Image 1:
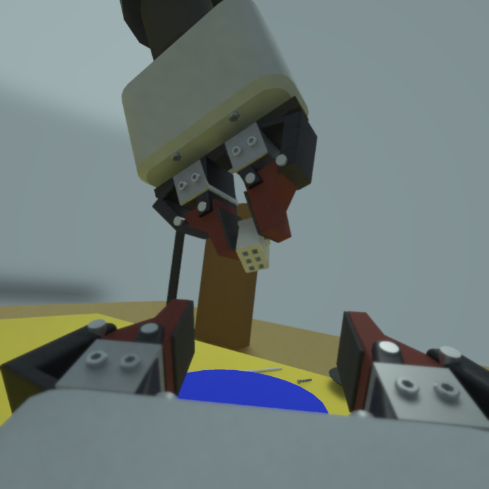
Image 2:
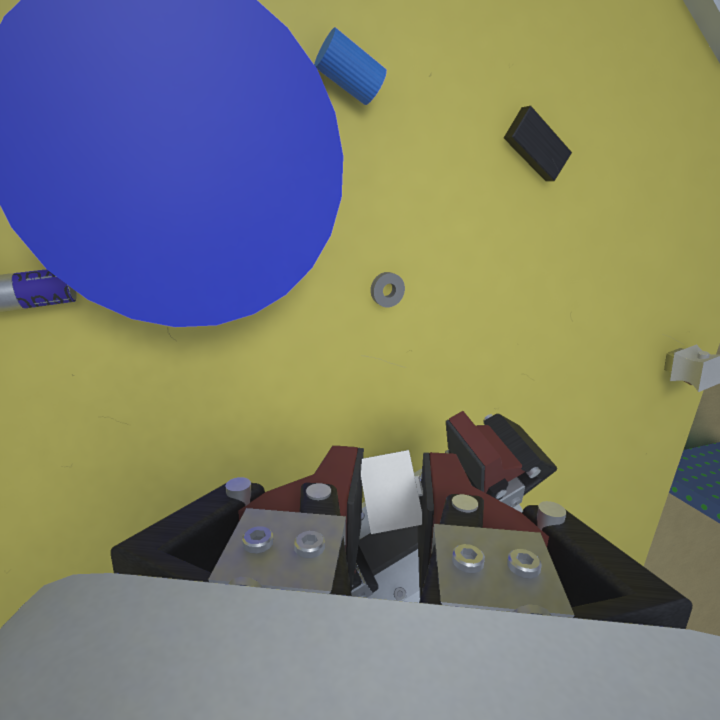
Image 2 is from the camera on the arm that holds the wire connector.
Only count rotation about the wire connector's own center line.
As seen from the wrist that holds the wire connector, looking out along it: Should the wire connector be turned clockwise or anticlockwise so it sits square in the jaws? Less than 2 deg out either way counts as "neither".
Clockwise

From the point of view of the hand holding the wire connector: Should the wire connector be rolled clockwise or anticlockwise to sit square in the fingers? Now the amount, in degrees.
Clockwise, 15 deg
